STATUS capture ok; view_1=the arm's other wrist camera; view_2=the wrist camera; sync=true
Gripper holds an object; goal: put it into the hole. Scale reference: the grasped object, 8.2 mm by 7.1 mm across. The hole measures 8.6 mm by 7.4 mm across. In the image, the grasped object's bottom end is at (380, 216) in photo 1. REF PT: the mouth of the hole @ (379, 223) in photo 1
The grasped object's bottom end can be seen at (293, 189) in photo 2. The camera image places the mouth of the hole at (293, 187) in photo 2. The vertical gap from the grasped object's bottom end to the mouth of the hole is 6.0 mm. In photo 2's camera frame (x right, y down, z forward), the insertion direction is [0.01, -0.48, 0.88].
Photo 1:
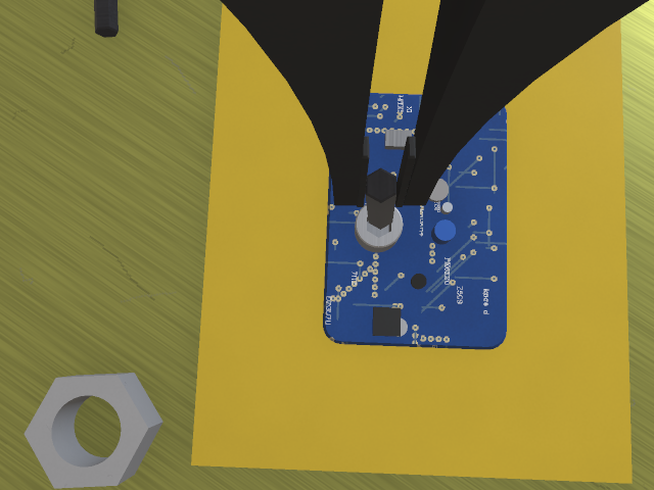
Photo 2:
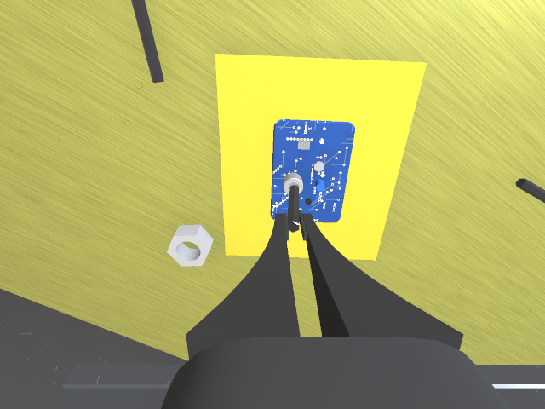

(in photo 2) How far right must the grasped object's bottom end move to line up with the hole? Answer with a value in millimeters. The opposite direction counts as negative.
-0.2
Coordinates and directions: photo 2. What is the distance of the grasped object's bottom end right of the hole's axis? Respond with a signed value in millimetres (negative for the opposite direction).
0.2
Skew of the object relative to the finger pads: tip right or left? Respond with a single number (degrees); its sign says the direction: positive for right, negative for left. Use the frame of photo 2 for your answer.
4
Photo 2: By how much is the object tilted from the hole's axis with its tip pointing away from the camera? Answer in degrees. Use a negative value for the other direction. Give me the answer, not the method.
-2
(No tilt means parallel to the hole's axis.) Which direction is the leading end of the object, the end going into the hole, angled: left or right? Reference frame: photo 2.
right
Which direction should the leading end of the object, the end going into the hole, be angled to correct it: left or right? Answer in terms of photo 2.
left
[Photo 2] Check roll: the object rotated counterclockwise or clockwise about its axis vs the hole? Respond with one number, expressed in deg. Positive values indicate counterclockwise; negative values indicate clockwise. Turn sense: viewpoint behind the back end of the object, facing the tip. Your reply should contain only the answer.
2
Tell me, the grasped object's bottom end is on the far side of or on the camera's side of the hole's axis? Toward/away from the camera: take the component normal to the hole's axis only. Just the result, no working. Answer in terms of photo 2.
Camera's side
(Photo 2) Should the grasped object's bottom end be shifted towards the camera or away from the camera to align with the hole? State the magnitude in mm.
1.2 mm away
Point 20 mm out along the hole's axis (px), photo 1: (383, 210)
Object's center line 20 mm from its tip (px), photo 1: (380, 204)
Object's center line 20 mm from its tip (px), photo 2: (293, 203)
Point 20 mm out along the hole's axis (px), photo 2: (294, 199)
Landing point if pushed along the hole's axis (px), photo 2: (293, 185)
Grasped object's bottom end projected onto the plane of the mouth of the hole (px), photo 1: (379, 220)
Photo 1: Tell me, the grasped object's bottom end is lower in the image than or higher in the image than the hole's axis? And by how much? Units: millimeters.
1.2 mm higher
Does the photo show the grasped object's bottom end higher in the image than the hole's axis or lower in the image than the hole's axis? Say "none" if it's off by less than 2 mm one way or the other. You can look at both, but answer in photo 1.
none
